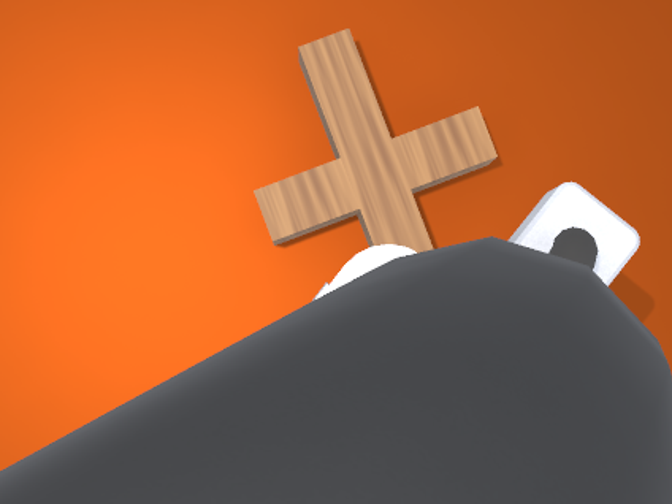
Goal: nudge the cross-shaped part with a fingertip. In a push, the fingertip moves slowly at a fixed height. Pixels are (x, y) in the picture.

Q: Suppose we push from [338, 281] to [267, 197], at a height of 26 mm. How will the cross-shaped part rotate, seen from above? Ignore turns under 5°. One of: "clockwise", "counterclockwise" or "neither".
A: clockwise
